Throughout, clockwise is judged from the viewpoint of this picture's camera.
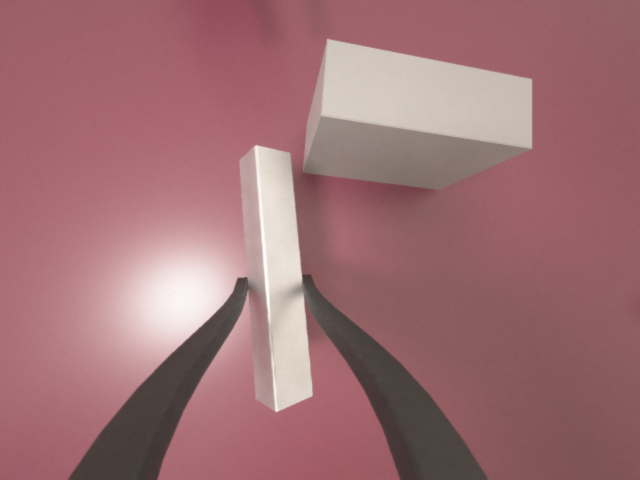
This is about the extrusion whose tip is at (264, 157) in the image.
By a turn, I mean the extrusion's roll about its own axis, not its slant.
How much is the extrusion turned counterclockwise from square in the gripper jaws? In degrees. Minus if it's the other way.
-30
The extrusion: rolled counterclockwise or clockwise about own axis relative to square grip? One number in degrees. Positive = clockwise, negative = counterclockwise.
30
